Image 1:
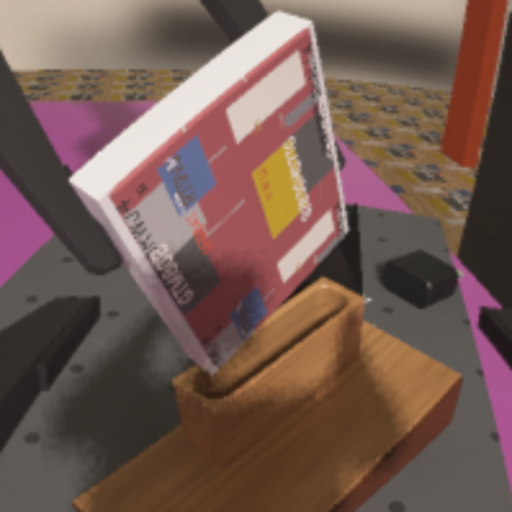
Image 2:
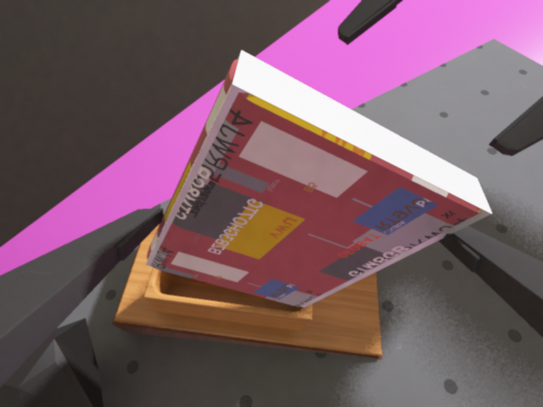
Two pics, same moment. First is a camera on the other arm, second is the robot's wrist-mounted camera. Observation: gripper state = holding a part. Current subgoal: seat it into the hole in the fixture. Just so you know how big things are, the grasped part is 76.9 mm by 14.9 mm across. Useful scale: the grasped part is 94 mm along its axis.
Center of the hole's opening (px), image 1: (275, 336)
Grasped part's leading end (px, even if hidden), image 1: (271, 289)
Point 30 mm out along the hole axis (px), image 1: (272, 274)
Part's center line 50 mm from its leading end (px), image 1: (239, 201)
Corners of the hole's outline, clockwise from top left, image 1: (184, 379), (324, 281), (354, 298), (214, 402)
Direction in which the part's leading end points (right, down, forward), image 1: [0.22, 0.54, 0.81]
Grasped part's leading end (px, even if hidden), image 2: (233, 274)
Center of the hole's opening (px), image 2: (232, 286)
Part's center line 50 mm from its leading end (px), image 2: (288, 223)
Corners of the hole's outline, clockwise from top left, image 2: (161, 260), (307, 281), (306, 313), (151, 292)
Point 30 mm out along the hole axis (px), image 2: (233, 267)
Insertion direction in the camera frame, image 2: [-0.12, 0.50, 0.86]
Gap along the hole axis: 22.6 mm
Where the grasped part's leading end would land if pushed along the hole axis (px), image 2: (232, 287)
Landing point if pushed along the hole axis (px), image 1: (273, 335)

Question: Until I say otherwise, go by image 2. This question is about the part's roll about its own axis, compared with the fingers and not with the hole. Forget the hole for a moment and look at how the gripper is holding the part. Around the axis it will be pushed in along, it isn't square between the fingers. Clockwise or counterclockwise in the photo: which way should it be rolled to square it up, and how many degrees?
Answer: counterclockwise, 2.3 degrees

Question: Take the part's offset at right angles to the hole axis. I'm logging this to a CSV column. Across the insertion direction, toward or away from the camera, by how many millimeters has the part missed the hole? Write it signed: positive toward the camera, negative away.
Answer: 0.8

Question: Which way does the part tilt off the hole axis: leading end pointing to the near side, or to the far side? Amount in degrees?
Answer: Near side, 4.5°

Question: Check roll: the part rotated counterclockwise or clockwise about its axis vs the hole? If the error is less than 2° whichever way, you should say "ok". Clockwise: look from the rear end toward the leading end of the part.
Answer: ok

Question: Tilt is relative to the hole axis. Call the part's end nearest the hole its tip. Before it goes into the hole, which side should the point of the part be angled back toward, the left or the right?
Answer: It should be angled back toward the right.

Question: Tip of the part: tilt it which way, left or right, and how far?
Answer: 20.7° to the right
